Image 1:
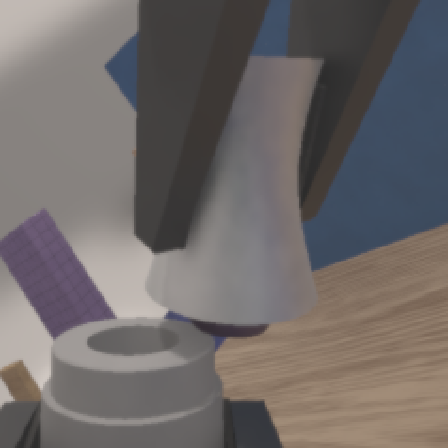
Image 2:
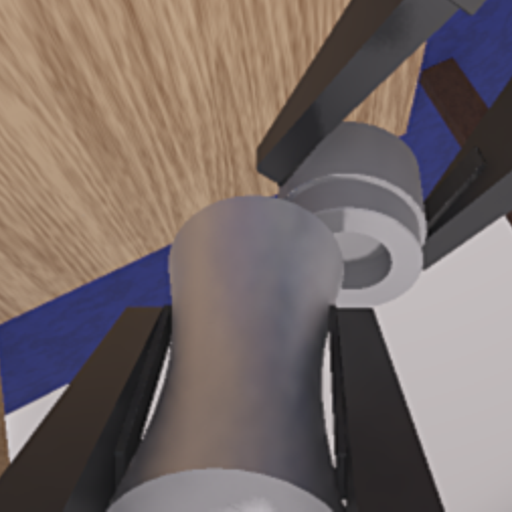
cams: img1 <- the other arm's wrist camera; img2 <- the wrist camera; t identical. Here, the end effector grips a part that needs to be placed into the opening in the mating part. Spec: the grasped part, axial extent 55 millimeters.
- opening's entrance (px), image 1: [133, 339]
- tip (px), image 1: [229, 319]
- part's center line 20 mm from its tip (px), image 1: [232, 221]
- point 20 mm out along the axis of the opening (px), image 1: [134, 232]
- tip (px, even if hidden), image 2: [258, 242]
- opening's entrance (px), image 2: [349, 261]
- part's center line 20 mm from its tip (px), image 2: [249, 327]
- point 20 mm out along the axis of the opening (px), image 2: [349, 357]
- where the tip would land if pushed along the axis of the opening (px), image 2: [259, 236]
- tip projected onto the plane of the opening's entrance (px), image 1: [229, 328]
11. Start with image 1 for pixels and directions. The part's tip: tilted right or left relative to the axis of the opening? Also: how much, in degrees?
2.8 deg left
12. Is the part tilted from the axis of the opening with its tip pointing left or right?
left
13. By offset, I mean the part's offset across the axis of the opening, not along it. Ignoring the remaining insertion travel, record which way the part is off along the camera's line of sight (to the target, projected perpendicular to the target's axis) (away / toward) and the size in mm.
Away, 6.7 mm
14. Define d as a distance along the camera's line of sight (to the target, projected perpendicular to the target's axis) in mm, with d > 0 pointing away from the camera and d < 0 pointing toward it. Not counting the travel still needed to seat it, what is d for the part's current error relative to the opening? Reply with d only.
6.7
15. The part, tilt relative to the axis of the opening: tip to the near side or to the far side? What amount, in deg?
8.0 deg to the far side
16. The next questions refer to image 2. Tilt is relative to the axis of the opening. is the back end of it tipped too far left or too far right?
right
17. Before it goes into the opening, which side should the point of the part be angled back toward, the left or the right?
It should be angled back toward the right.
